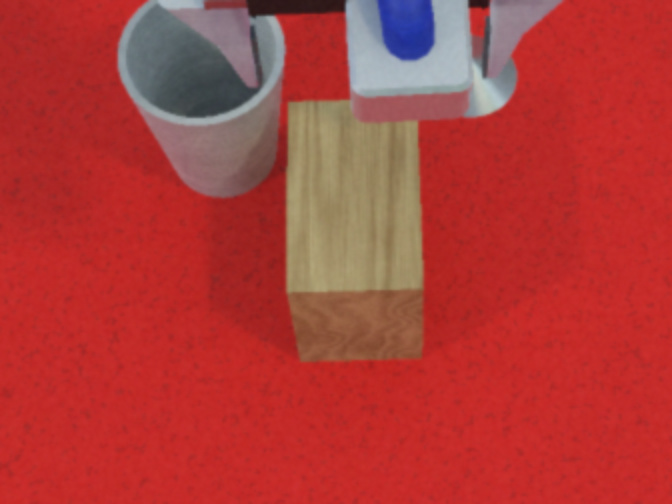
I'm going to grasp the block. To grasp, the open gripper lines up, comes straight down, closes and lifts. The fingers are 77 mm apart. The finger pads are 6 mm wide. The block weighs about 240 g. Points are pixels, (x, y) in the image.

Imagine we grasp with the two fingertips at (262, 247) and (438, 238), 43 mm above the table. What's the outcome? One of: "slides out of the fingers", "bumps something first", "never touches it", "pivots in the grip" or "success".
success
